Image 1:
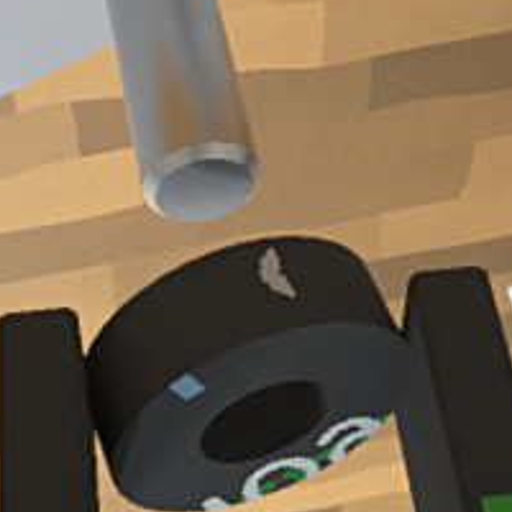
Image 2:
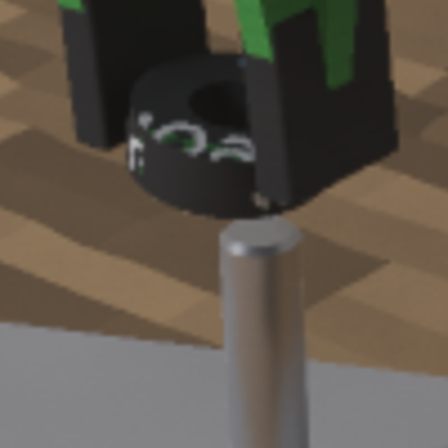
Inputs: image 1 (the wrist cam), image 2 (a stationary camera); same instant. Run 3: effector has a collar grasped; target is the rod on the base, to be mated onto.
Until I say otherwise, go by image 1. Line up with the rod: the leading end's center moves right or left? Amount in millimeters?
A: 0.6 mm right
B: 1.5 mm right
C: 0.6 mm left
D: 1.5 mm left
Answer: A

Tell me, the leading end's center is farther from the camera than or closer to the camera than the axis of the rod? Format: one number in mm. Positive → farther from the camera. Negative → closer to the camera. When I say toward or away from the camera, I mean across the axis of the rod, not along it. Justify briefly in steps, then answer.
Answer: Image 1: leading end at (227, 333), rod at (204, 190)
Image 2: leading end at (228, 164), rod at (260, 230)
Let g be the gap along the axis, d the offset away from image 1's camera, and s the offset to the right in image 1
s ≈ -0.6 mm
In image 1 it looks 9.5 mm out along the axis: 0.8 g + 0.59 d = 9.5
In image 2 it looks 6.8 mm out along the axis: 0.88 g - 0.37 d - 0.29 s = 6.8
Solving: g = 9.1 mm, d = 3.8 mm
Answer: +3.8

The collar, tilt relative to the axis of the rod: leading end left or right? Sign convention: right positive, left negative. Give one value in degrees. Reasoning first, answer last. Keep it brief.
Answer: Leading end at (227, 333)
10 mm back along its center line: (283, 464)
If it were straight, that would be at (258, 471)
The difference has a component of 25.7 px right
At about 16.13 px/mm, that's 25.7 / 16.13 = 1.6 mm
Its back end leans asin(1.6 / 10) = 9° that way, so its leading end points left
Answer: -9
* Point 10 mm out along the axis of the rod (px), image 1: (232, 313)
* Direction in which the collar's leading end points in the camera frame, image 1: [-0.34, -0.68, 0.65]
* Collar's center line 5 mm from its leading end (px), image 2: (232, 121)
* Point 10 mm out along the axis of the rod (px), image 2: (255, 142)
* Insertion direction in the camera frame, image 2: [0.02, 0.93, 0.36]
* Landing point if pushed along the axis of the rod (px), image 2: (232, 244)
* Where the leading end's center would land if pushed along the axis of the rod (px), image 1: (203, 224)

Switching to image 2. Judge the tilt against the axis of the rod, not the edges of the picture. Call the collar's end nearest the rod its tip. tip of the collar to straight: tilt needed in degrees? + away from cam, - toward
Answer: -6°

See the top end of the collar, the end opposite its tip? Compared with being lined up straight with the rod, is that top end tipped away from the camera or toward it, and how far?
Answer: Toward the camera, 6 degrees.
